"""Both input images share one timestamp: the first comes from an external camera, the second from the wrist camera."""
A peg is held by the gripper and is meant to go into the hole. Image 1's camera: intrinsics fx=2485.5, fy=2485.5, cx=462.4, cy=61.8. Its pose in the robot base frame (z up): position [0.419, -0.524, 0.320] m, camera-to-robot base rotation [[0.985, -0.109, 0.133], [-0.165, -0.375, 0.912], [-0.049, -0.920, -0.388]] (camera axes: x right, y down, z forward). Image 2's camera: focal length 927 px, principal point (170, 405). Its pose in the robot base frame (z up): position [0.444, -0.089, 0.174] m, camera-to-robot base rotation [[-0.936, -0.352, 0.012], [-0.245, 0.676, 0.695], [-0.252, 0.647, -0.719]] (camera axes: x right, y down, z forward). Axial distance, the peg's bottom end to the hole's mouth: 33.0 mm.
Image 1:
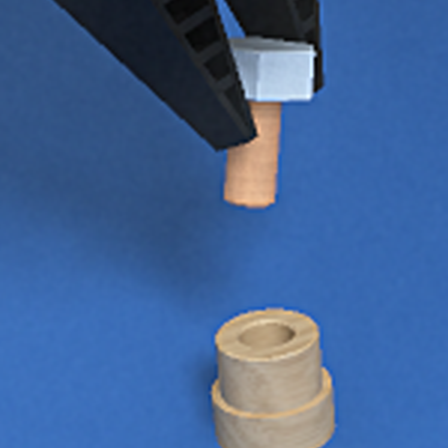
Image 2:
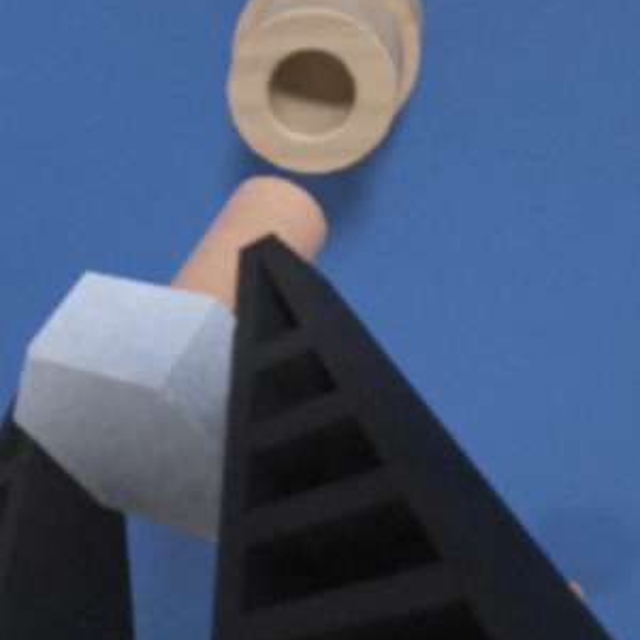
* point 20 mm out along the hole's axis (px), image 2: (286, 164)
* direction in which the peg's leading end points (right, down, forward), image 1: [-0.08, 0.99, 0.11]
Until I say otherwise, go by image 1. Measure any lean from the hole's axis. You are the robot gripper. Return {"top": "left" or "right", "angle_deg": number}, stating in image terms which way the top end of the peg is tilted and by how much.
{"top": "right", "angle_deg": 9}
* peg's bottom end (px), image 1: (249, 203)
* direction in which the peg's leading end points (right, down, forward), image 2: [0.46, -0.73, 0.50]
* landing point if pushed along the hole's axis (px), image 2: (322, 92)
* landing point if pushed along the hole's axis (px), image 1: (261, 336)
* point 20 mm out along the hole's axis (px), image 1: (259, 253)
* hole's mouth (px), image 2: (310, 96)
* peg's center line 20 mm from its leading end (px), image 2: (199, 341)
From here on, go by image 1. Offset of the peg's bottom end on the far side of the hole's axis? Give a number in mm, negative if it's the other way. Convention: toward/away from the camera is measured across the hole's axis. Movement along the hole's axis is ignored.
-1.2
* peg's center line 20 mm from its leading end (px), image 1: (255, 112)
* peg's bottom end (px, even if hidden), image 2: (281, 214)
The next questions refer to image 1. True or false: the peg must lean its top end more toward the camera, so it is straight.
True
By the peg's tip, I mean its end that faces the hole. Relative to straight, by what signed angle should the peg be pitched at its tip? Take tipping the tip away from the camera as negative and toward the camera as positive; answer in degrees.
-16°
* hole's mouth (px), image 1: (266, 333)
